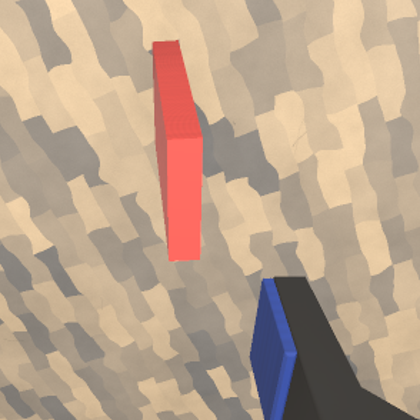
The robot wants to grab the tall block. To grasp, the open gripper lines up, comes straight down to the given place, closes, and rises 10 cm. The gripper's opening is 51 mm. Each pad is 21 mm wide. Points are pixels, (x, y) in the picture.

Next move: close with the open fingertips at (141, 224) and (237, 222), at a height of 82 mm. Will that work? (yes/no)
yes
